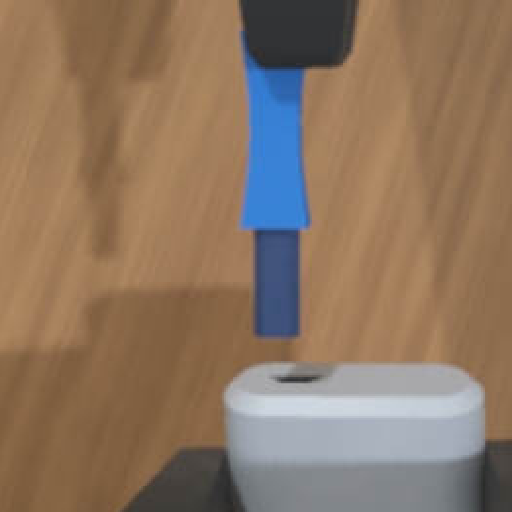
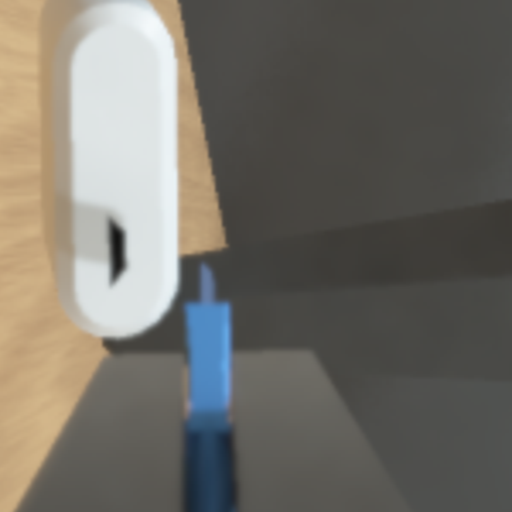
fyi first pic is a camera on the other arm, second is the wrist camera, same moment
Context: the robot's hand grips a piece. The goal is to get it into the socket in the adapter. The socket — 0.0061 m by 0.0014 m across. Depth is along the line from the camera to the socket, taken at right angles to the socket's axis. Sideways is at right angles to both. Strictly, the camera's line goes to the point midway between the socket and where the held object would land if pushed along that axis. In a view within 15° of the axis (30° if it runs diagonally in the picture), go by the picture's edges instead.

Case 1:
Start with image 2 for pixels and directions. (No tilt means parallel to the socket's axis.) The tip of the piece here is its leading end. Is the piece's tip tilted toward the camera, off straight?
No.

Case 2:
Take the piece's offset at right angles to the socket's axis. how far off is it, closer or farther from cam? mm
farther, 3.2 mm

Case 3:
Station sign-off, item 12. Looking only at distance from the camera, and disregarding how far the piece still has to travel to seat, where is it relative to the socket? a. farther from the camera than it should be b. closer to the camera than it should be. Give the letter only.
a

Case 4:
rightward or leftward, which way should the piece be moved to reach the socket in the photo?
leftward

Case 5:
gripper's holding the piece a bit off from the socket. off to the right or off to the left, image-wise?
to the right

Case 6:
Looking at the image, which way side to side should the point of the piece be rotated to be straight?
Left

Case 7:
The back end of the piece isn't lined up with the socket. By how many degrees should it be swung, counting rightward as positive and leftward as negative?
+9.0°
